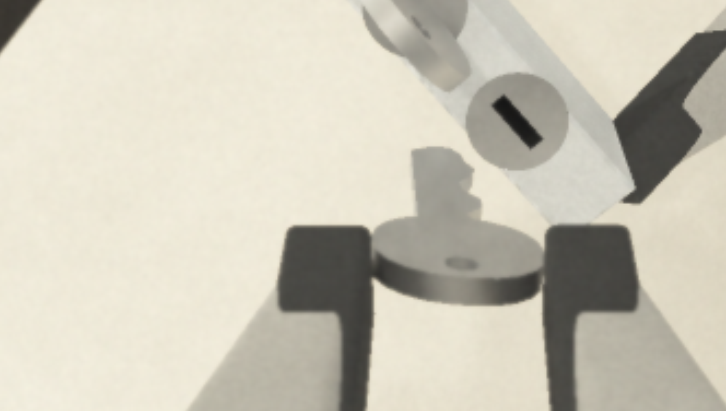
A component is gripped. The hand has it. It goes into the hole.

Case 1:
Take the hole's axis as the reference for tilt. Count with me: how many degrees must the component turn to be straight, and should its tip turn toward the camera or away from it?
3 degrees, toward the camera.
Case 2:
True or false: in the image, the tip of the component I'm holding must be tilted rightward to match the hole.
True
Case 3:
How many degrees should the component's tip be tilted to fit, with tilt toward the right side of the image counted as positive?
3°
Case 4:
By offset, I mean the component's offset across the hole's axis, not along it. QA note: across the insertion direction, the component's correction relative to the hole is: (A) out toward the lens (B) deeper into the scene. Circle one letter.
A
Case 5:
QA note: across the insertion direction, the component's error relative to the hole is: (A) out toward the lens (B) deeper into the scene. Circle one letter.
B
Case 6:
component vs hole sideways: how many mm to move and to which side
11.2 mm, right
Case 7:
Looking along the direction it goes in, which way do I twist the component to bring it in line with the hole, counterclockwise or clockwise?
Twist it 43° clockwise.
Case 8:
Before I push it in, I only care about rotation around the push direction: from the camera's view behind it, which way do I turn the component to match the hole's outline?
Clockwise
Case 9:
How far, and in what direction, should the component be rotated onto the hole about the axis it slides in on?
43 degrees clockwise
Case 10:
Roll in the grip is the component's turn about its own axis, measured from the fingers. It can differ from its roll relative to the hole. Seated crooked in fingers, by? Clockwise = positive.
+6°
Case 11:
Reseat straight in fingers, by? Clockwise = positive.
-6°
